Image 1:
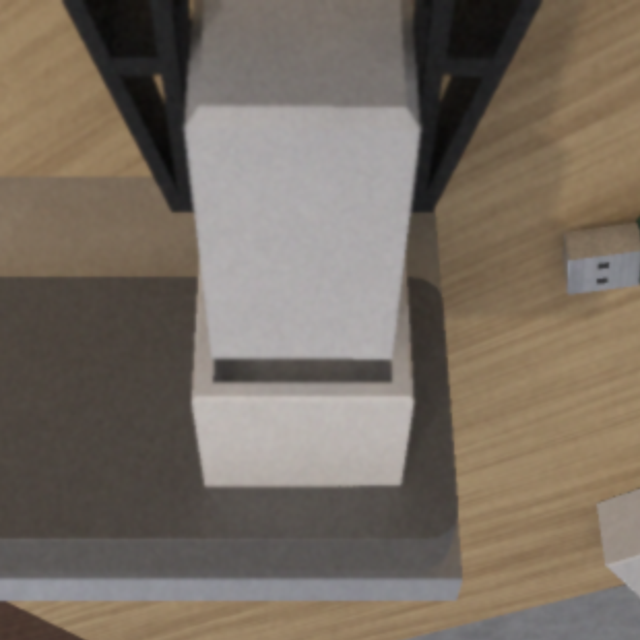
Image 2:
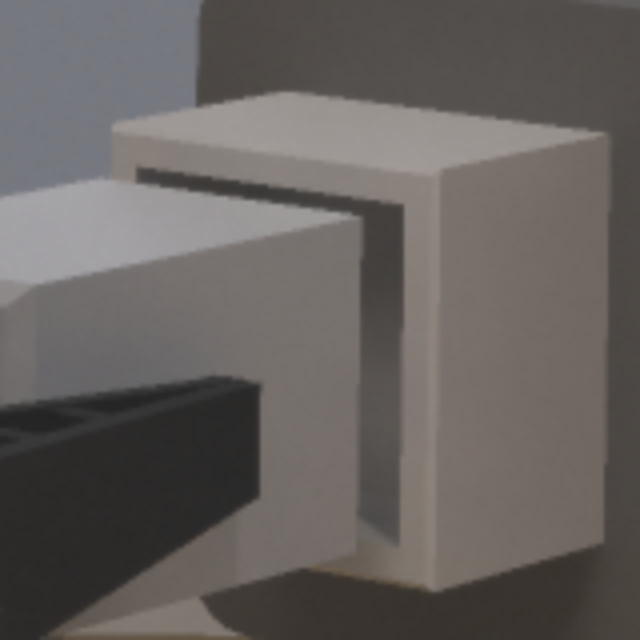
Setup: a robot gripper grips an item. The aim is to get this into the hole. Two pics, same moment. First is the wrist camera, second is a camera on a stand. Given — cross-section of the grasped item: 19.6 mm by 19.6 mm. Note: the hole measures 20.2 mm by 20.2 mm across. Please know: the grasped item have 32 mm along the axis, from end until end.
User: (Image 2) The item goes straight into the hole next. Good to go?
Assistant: Yes. It's lined up and straight, so slide it straight in.

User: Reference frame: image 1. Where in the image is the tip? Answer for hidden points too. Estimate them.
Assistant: (301, 296)

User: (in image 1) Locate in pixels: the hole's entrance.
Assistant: (302, 312)

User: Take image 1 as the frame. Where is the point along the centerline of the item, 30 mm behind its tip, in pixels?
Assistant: (302, 56)

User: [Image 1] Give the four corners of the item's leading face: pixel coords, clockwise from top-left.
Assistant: (228, 239), (375, 239), (379, 357), (223, 356)

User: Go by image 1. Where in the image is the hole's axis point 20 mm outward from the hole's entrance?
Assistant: (302, 173)

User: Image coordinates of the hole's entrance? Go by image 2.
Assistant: (266, 354)

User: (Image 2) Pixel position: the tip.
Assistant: (238, 360)

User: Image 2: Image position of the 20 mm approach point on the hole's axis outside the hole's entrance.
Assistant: (52, 404)

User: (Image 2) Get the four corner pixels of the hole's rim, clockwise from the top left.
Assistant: (136, 166), (404, 204), (399, 548), (131, 499)

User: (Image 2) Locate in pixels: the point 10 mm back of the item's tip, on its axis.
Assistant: (132, 384)

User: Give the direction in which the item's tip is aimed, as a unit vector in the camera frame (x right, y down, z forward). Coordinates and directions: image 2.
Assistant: [0.60, 0.00, 0.80]

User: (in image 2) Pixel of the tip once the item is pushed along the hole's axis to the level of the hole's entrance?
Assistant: (267, 353)

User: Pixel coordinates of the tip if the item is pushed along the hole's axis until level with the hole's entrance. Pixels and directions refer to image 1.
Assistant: (301, 313)
